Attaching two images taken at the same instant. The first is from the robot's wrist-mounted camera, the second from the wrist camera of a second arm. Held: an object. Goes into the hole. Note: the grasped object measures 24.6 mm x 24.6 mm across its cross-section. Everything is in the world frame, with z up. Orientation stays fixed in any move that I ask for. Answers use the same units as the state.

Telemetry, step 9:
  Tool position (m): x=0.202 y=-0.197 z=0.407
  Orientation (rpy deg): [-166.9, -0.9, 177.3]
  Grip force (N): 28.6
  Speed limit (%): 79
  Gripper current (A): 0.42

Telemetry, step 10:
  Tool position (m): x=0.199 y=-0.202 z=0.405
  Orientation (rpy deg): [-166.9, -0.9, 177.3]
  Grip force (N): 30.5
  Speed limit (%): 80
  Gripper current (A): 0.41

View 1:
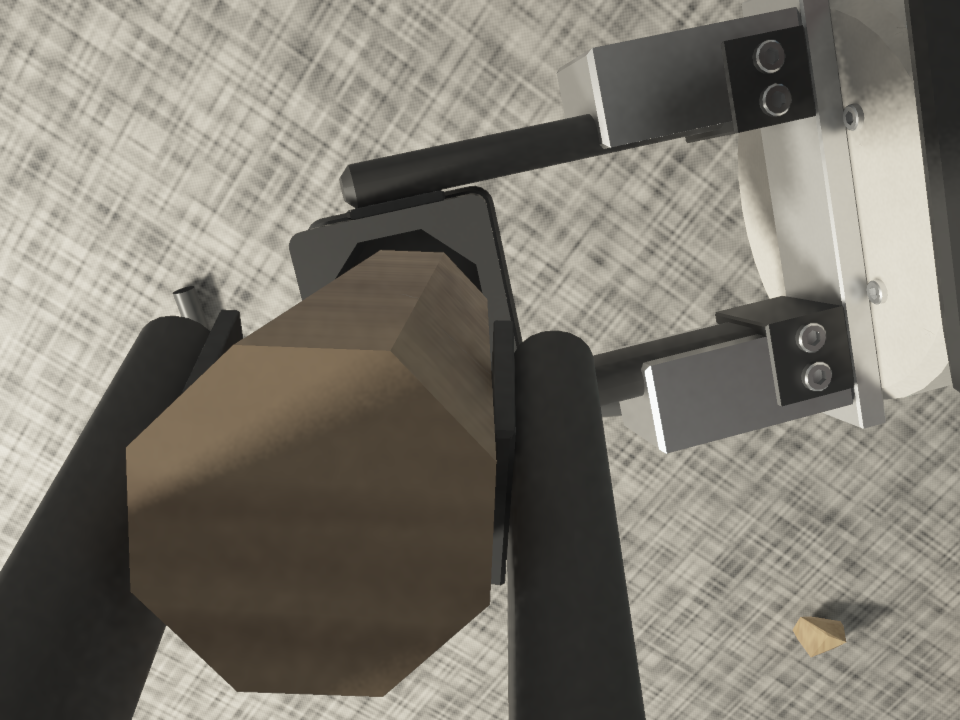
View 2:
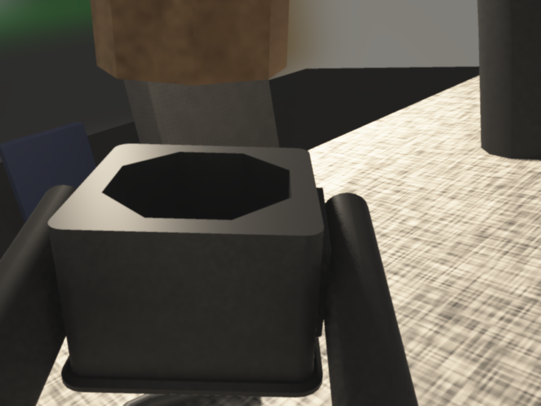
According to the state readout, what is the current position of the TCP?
x=0.199 y=-0.202 z=0.405
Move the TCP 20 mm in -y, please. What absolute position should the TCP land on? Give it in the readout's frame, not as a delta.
x=0.199 y=-0.222 z=0.405
